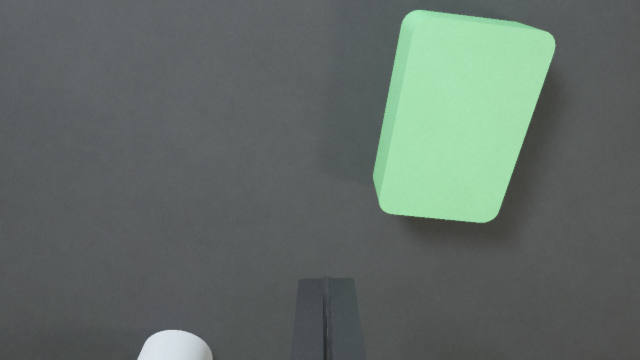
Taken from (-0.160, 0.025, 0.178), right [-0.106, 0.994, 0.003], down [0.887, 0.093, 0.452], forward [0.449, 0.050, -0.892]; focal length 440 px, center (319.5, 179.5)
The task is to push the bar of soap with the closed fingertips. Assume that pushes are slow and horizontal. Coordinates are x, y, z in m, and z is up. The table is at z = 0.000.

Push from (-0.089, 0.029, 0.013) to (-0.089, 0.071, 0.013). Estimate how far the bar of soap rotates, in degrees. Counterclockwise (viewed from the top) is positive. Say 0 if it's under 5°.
19
